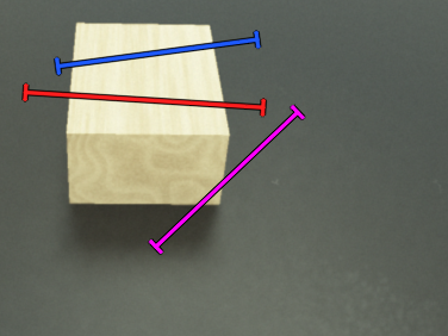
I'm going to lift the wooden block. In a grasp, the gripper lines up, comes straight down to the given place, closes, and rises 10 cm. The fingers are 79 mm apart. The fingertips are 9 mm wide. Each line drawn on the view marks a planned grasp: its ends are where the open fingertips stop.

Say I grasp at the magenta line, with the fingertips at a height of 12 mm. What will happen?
It slips out as the fingers close.
